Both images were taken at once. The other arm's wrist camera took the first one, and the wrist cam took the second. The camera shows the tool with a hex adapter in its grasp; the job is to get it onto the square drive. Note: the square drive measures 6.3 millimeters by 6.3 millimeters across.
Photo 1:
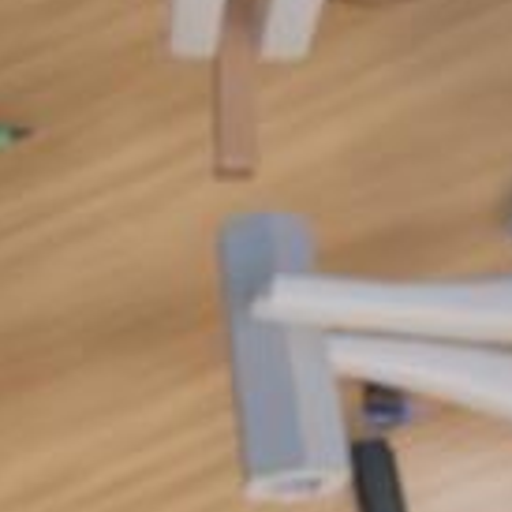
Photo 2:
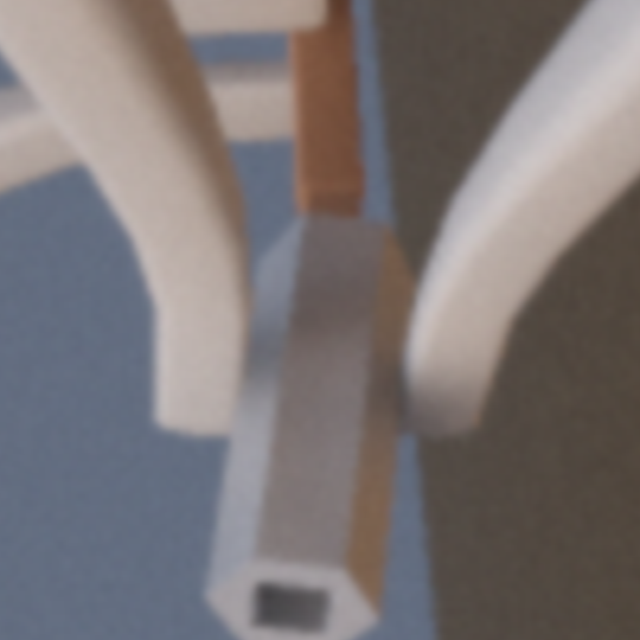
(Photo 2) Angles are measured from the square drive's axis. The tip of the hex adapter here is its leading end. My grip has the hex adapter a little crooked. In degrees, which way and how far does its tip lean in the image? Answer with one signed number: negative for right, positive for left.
-8°
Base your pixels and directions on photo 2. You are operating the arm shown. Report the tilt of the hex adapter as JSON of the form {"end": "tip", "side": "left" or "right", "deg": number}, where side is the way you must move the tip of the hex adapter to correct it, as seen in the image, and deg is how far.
{"end": "tip", "side": "left", "deg": 8}
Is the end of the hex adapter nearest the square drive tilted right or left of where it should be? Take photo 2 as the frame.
right
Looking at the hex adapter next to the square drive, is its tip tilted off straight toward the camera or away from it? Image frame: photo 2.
Its tip is tilted off away from the camera.
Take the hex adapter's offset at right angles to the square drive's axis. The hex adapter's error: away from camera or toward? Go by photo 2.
Toward the camera.
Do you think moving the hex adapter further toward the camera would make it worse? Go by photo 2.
Yes
